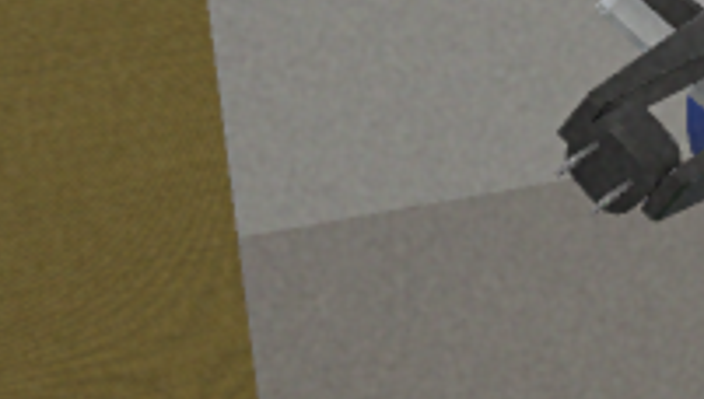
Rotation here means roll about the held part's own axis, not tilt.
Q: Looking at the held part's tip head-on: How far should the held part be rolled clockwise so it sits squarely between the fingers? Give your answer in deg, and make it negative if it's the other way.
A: -8
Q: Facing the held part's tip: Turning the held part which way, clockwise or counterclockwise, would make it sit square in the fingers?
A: counterclockwise
